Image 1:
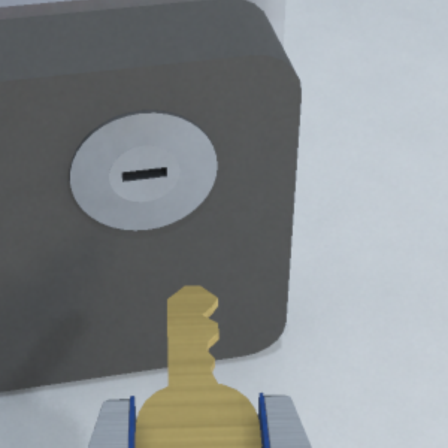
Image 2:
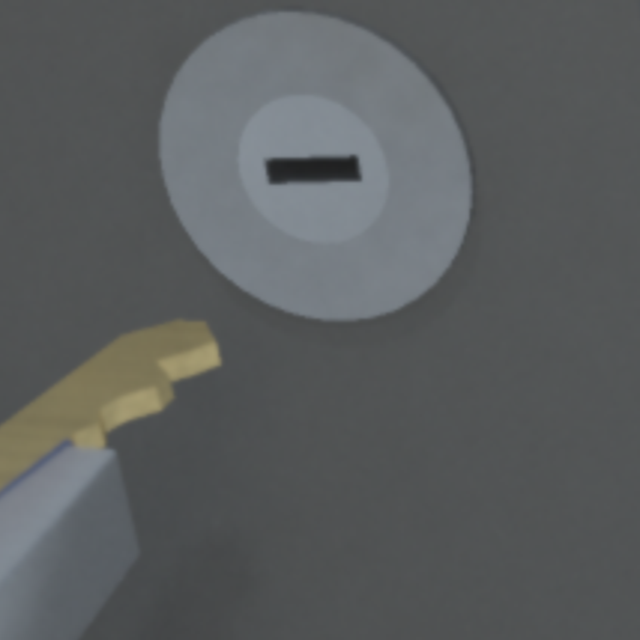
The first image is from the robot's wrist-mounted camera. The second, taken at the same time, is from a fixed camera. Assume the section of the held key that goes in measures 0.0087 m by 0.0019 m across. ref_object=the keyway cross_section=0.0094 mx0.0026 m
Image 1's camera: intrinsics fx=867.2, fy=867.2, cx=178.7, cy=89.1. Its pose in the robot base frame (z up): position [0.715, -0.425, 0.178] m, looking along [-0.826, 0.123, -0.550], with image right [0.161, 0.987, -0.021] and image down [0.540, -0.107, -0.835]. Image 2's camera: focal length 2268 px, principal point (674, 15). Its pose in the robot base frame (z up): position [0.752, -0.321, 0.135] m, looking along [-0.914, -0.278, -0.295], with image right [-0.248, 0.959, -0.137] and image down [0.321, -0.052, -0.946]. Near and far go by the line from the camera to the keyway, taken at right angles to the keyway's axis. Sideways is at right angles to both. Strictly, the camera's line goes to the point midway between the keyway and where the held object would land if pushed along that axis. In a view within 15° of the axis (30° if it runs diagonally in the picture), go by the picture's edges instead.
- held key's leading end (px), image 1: (192, 289)
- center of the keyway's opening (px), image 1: (144, 174)
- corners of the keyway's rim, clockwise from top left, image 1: (121, 172), (166, 166), (167, 176), (122, 181)
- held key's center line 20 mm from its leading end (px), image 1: (195, 384)
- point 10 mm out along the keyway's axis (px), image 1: (151, 205)
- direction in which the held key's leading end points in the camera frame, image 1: [-0.01, -0.55, 0.84]
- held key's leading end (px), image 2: (193, 332)
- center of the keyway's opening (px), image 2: (313, 169)
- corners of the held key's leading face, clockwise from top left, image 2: (176, 320), (204, 322), (209, 344), (181, 342)
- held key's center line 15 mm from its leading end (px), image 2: (74, 424)
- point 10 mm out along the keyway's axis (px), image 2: (268, 213)
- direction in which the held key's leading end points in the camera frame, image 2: [0.39, -0.32, 0.86]
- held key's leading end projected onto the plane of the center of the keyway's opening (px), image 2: (354, 168)
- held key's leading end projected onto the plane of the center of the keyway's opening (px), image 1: (164, 172)
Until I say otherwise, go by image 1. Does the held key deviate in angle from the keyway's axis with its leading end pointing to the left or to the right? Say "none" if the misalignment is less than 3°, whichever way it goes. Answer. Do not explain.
right
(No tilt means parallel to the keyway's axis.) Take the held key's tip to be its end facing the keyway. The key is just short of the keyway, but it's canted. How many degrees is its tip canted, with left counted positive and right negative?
-8°
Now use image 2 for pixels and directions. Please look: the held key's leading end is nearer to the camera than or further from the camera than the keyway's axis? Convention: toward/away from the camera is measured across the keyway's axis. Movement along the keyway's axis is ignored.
nearer
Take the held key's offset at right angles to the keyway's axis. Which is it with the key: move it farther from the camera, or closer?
Move it farther from the camera, 3.2 mm.
